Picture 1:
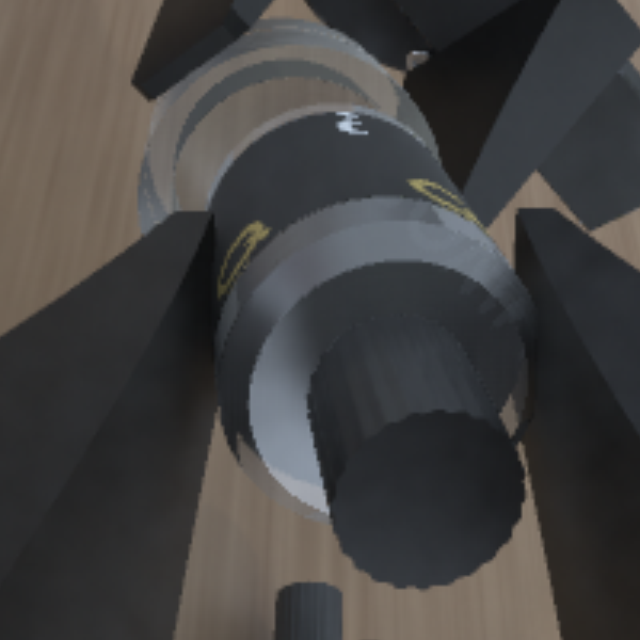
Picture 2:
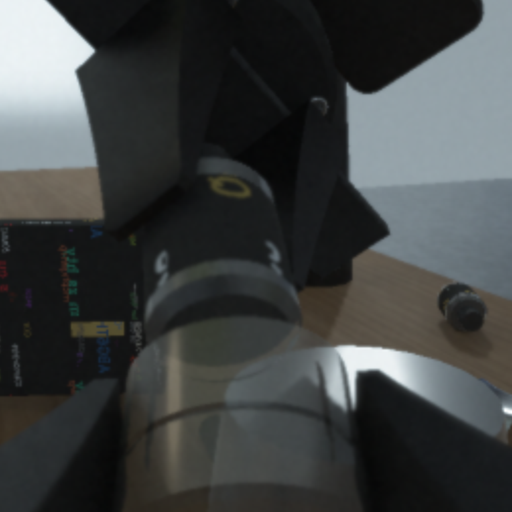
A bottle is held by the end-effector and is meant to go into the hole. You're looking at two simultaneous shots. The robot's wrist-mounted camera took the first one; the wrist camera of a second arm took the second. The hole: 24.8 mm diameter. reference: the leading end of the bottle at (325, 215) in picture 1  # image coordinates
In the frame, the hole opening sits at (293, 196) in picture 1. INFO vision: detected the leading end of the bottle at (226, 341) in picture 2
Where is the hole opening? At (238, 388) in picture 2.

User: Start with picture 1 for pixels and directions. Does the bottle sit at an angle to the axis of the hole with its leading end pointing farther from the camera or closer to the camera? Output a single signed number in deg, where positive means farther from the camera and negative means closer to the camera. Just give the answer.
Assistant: -5
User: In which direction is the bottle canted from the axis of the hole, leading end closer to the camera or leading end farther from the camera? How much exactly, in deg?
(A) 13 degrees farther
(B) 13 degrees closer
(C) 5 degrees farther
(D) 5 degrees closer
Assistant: D
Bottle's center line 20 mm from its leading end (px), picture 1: (360, 309)
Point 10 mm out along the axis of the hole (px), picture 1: (302, 225)
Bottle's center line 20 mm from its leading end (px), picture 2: (214, 252)
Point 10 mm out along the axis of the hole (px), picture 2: (236, 334)
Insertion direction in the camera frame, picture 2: [0.05, 0.71, -0.70]
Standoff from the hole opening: 7 mm
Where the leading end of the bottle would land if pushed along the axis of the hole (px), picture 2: (226, 381)
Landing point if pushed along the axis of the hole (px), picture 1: (318, 194)
